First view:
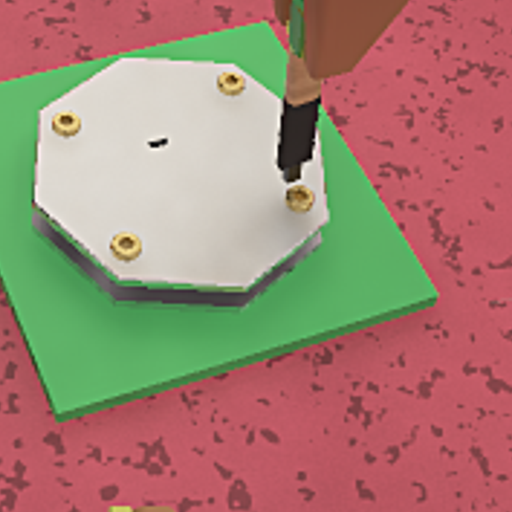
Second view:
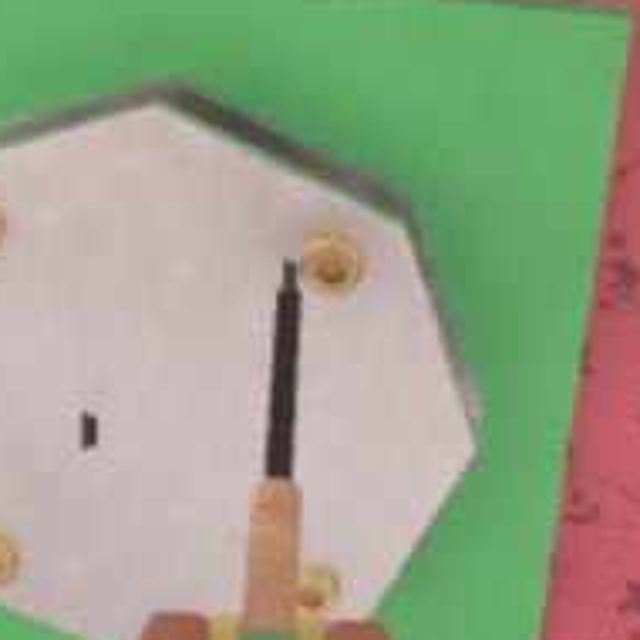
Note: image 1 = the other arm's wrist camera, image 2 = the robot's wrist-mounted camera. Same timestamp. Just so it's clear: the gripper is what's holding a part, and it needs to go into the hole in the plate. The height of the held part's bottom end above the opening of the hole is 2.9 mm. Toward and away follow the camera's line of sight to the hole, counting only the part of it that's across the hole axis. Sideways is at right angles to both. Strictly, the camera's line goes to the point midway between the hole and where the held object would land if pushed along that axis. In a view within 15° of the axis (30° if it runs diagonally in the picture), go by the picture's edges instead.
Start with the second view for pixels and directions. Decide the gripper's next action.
Swing the part's rear end 7.8 degrees to the left and 7.7 degrees nearer to the camera, pivoting on its tip. Shift the part 14.0 mm to the left and 28.3 mm further from the camera. Then push it straight in.
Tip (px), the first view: (291, 180)
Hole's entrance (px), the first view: (158, 143)
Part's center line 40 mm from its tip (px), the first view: (304, 75)
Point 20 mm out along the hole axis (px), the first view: (166, 82)
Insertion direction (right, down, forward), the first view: [0.02, 0.56, 0.83]
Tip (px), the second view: (290, 273)
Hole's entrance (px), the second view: (89, 431)
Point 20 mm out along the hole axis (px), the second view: (42, 539)
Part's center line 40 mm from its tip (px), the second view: (272, 565)
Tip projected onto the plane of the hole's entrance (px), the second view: (294, 260)
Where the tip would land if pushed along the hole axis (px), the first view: (289, 188)
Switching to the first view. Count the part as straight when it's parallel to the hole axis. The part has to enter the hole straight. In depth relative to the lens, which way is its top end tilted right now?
Toward the lens
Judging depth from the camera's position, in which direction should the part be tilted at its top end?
Away from the camera's position
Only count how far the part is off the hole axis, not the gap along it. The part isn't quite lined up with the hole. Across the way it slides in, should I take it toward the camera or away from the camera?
away
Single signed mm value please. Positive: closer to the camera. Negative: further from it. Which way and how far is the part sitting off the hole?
5.0
